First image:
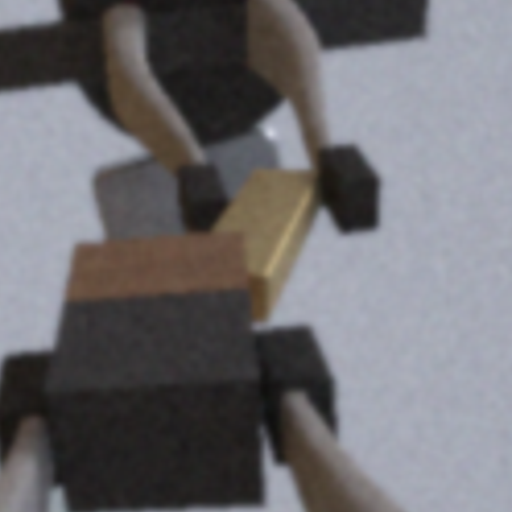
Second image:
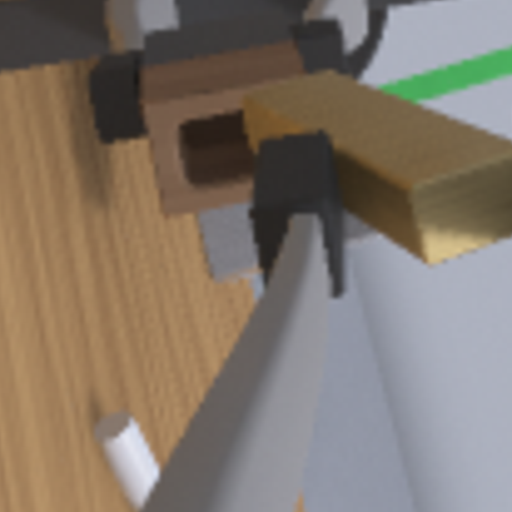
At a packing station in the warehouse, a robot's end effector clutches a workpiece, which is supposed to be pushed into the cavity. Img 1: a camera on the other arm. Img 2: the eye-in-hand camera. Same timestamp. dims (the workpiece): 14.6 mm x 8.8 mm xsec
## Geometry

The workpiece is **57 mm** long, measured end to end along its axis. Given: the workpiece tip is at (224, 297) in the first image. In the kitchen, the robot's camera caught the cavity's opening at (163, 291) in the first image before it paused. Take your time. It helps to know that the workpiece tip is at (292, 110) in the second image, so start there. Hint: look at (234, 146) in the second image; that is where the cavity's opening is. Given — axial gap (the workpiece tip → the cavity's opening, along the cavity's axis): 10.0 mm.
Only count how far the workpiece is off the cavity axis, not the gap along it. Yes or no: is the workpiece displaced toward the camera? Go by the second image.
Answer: Yes
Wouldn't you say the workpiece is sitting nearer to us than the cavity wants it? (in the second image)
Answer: Yes
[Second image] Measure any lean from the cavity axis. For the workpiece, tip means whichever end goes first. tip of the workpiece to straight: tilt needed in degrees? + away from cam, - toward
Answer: -6°
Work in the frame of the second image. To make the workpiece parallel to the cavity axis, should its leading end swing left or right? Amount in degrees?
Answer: Right, 15°
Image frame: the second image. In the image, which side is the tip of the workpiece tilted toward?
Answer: Left
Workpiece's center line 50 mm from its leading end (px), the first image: (281, 199)
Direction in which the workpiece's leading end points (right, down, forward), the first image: [-0.33, 0.38, -0.87]
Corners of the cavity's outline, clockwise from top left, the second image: (173, 124), (282, 103), (293, 169), (186, 189)
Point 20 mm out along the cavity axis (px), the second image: (242, 200)
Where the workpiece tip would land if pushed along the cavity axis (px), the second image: (285, 87)
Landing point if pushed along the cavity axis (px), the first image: (227, 330)
